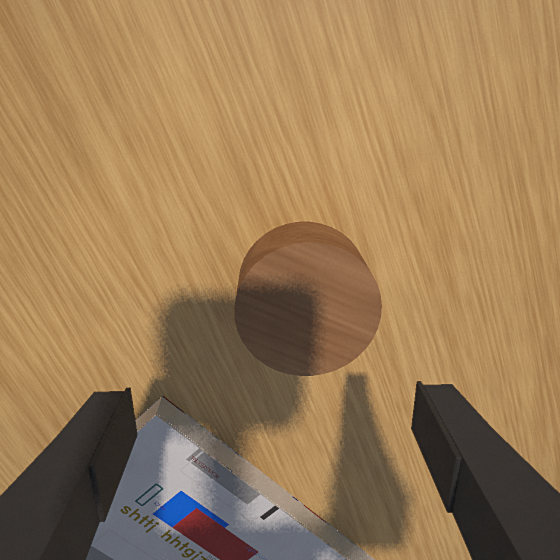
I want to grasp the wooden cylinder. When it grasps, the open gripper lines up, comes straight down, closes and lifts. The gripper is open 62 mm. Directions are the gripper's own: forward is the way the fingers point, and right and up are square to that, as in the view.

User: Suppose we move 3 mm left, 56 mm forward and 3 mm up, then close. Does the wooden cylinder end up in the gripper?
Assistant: No.

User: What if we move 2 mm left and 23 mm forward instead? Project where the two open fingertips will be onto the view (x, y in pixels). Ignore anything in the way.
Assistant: (148, 356) and (379, 352)

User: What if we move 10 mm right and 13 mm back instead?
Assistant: (168, 453) and (483, 445)

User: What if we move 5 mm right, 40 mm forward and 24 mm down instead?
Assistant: (192, 393) and (385, 389)

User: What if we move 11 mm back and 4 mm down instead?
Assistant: (122, 464) and (427, 456)

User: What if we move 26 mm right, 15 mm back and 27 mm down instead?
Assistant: (253, 556) and (539, 547)

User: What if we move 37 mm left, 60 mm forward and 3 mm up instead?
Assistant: (70, 292) and (255, 289)

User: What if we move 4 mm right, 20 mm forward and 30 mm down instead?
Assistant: (179, 454) and (395, 448)

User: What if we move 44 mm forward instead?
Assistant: (171, 322) and (372, 318)
